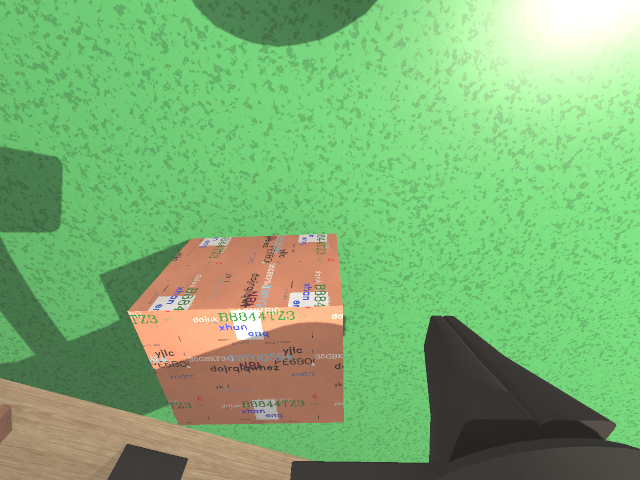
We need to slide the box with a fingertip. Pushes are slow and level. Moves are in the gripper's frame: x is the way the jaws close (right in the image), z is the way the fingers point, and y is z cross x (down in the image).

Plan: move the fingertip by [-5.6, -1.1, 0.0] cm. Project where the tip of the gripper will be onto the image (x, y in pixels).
[294, 307]

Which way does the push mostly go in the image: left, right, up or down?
left

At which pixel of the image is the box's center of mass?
[262, 323]

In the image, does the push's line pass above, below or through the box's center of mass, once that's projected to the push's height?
Above it

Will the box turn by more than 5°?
Yes
